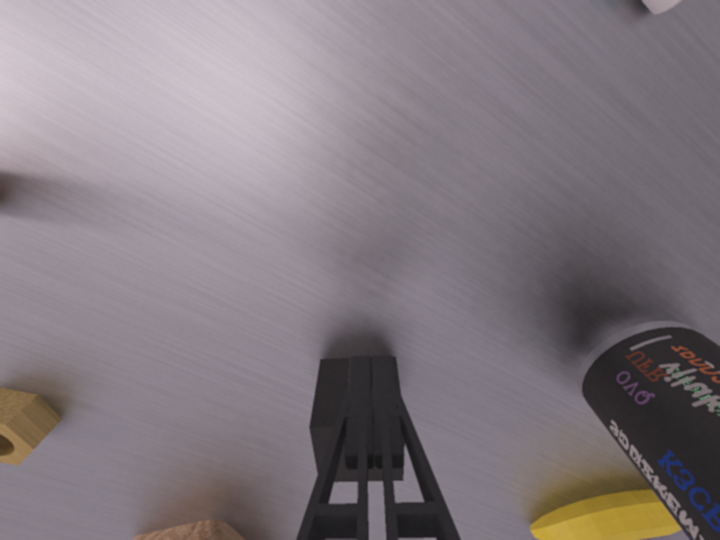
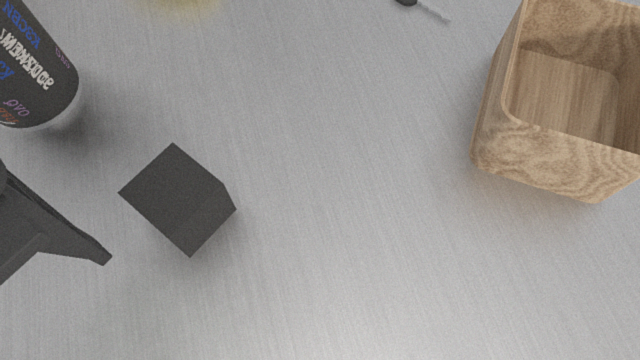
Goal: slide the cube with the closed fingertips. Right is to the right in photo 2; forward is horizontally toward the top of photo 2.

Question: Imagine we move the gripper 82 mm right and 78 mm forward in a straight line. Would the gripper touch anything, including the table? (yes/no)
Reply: yes
